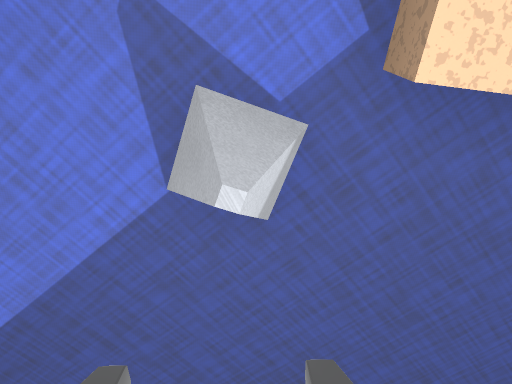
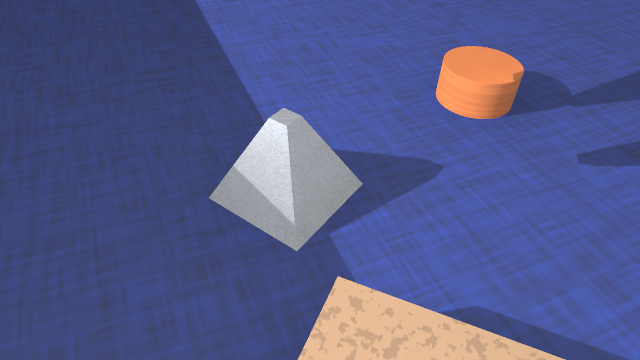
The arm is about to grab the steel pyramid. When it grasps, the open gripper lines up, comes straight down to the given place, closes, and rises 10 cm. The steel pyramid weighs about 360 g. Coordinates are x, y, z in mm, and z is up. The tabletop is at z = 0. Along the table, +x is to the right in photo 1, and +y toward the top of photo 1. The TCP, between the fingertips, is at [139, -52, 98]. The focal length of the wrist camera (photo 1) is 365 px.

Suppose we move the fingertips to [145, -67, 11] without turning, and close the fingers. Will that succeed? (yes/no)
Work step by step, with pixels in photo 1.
Open fingertips: [198, 234] and [288, 231]
Their height above the table: 11 mm
Way in: clear.
Between the pads: nothing. They close 5 mm to the side of it.
Answer: no
